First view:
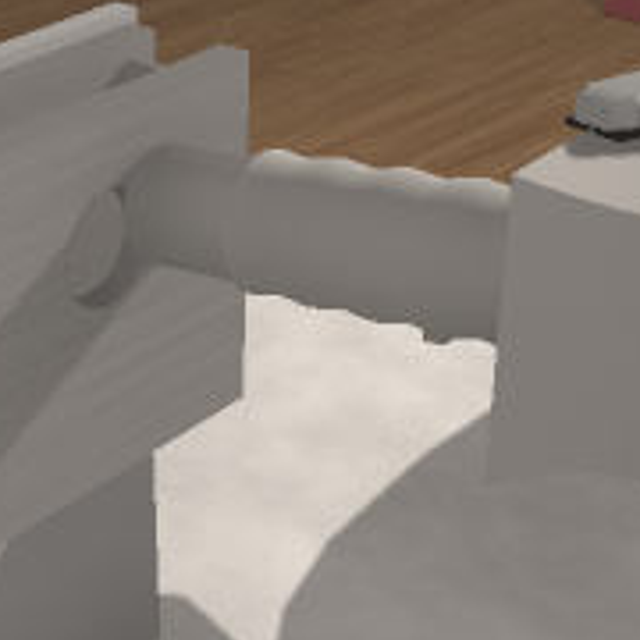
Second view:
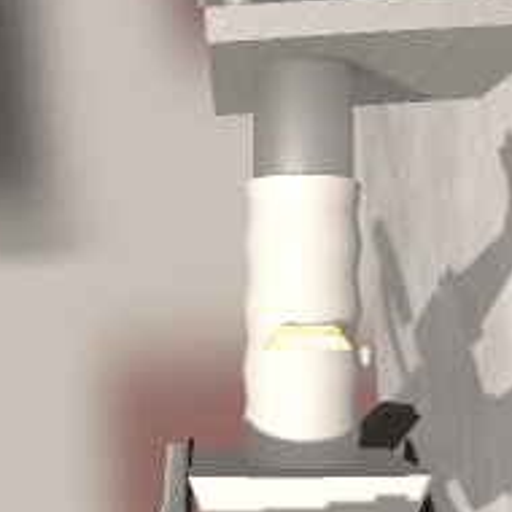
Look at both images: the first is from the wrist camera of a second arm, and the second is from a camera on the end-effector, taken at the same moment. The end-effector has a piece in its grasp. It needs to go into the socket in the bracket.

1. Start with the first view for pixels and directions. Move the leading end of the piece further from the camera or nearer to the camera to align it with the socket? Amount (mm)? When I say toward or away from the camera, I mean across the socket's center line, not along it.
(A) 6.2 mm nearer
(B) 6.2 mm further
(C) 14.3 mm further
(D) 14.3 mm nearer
A

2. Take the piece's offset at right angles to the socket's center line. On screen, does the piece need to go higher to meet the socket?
No

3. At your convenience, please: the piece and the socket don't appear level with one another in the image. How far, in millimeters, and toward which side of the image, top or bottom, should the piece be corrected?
Toward the bottom, 8.4 mm
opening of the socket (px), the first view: (109, 249)
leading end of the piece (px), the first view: (159, 203)
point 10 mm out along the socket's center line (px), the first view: (158, 268)
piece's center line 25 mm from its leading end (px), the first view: (298, 229)
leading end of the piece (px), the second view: (303, 71)
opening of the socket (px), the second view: (320, 76)
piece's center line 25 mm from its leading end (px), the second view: (303, 216)
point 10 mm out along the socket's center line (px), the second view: (324, 130)
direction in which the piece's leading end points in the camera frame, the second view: [0.02, -0.99, 0.17]
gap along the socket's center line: 1.0 mm
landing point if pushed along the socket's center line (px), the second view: (302, 66)
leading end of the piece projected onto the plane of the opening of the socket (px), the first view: (154, 202)

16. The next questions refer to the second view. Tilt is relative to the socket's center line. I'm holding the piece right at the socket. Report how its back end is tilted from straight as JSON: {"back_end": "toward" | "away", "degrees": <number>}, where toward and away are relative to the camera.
{"back_end": "toward", "degrees": 4}

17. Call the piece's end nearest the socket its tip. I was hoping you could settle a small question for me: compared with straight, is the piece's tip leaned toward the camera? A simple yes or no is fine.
No
